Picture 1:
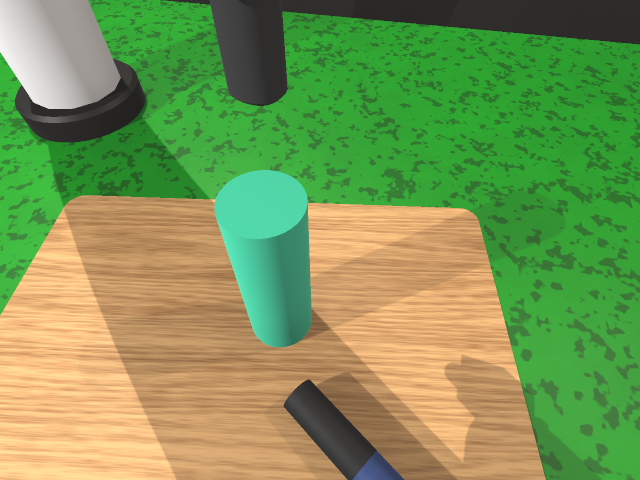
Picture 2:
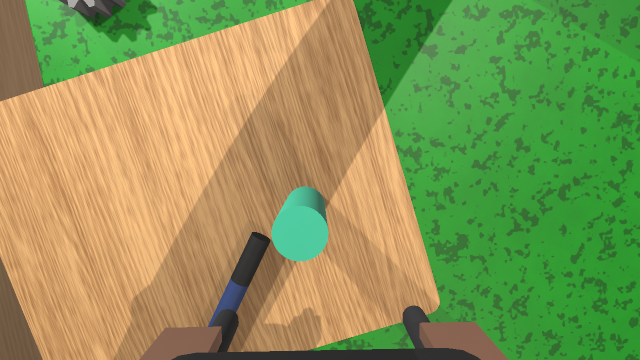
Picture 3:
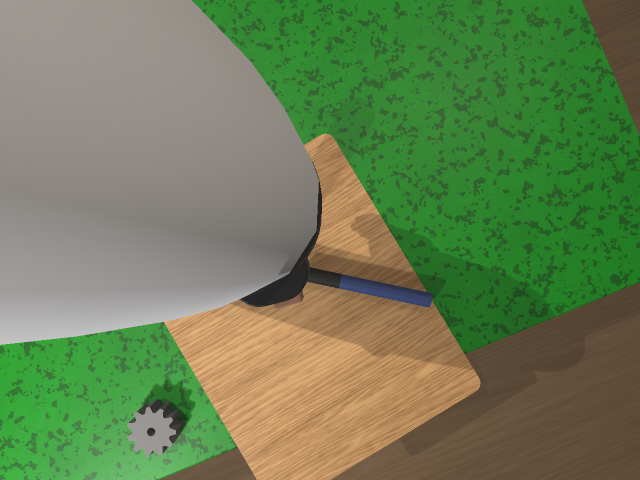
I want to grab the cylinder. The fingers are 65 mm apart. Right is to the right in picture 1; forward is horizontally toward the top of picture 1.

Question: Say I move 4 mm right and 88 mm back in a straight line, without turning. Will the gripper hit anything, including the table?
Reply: No.
